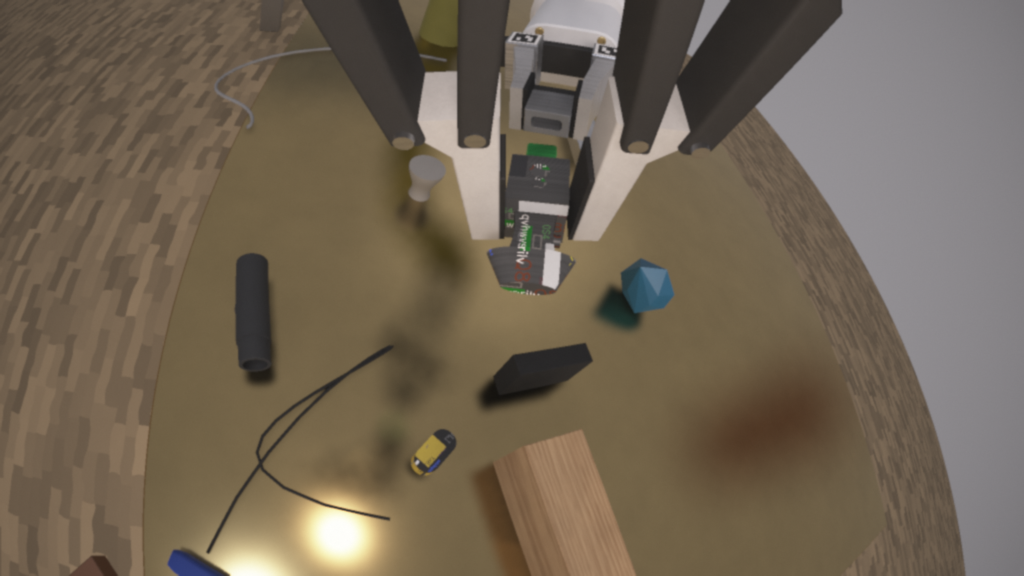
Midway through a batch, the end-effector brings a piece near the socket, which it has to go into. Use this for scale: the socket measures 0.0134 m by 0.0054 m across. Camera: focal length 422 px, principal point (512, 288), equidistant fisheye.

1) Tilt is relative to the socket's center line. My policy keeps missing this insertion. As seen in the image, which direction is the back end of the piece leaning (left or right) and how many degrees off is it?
Right, 7 degrees
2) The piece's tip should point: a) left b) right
b
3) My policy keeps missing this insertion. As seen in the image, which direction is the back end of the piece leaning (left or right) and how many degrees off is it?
Right, 7 degrees
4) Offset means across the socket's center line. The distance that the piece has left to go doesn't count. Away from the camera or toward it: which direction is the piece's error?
Toward the camera.
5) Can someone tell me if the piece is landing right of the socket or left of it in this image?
It's landing right of it.
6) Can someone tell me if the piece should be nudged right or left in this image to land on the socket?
It should be nudged left.
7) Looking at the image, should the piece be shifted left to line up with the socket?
Yes
